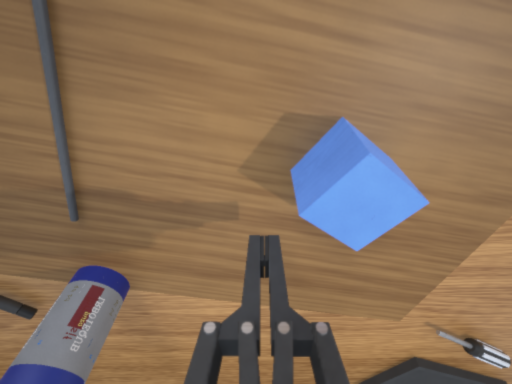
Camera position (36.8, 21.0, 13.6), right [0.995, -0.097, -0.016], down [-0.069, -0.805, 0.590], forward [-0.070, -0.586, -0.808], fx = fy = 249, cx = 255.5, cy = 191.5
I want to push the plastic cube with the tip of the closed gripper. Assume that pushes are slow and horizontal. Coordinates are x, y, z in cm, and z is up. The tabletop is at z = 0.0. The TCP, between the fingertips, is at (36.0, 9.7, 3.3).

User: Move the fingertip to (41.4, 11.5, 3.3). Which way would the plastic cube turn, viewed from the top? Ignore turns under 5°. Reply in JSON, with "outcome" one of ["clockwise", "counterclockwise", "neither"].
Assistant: {"outcome": "counterclockwise"}
